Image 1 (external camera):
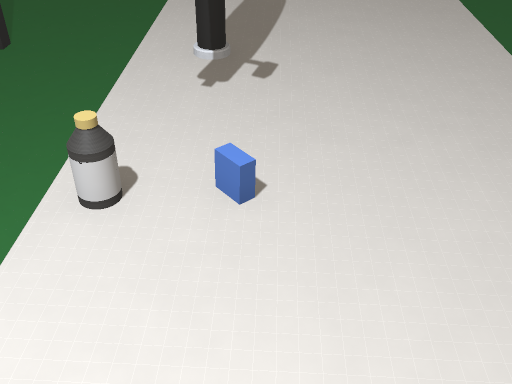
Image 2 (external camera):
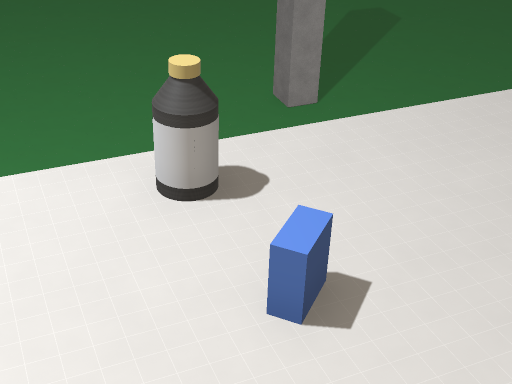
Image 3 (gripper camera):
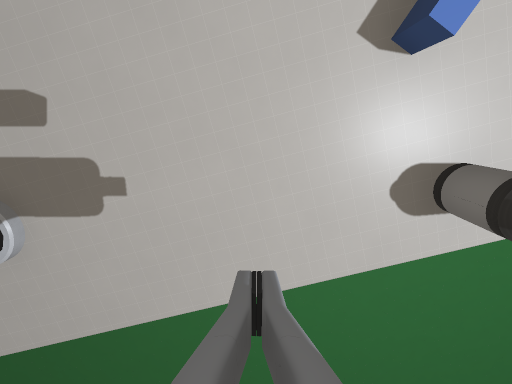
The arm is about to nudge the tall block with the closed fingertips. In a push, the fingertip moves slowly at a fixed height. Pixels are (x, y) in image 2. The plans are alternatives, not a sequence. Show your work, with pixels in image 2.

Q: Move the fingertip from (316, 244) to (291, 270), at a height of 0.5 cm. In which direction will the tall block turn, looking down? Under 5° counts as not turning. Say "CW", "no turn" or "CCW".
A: Center of mass: (299, 263)
Looking along the push, its line passes 1.8 cm right of the center of mass.
Pushing on the right turns it counterclockwise.
Answer: CCW

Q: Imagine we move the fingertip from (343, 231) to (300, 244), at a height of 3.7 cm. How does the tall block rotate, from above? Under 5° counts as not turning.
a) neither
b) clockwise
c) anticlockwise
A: Center of mass: (299, 263)
Looking along the push, its line passes 1.9 cm right of the center of mass.
Pushing on the right turns it counterclockwise.
Answer: c
